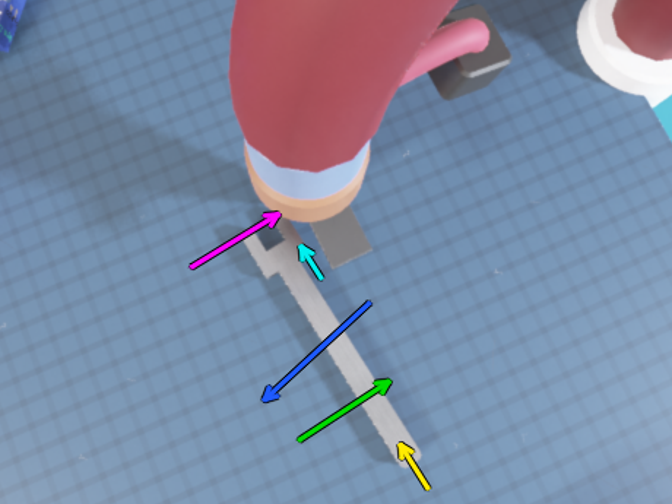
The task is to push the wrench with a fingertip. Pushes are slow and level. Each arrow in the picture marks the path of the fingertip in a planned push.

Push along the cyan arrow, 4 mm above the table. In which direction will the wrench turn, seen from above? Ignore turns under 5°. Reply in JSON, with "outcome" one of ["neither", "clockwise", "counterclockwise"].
{"outcome": "neither"}
